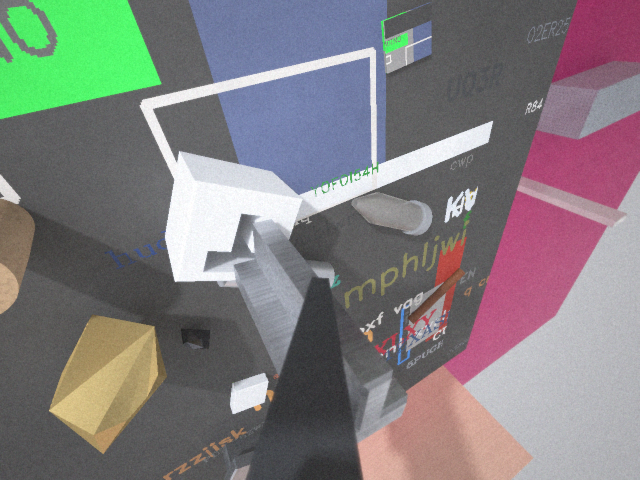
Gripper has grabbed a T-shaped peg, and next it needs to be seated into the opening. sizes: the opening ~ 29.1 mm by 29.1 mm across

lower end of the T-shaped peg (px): (263, 247)
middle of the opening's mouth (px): (243, 244)
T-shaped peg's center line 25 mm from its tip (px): (285, 280)
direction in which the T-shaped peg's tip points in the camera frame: [-0.48, -0.50, 0.72]
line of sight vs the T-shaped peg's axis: 38.2°
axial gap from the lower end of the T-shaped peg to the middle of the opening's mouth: 1.9 mm
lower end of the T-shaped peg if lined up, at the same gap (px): (245, 247)
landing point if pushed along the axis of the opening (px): (261, 245)
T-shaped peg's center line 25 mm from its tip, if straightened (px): (285, 280)
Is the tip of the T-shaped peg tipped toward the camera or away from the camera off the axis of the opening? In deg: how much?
0.1° toward
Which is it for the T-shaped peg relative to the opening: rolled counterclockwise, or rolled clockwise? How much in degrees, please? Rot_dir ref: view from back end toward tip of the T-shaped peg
19.7° counterclockwise
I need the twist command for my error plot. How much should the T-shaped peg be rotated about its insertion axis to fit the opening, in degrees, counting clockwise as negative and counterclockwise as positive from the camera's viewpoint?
-19.7°
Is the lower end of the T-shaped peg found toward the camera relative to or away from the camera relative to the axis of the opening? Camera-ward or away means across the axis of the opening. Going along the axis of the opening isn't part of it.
away
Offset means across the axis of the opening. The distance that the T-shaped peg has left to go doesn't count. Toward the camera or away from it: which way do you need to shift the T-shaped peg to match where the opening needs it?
Toward
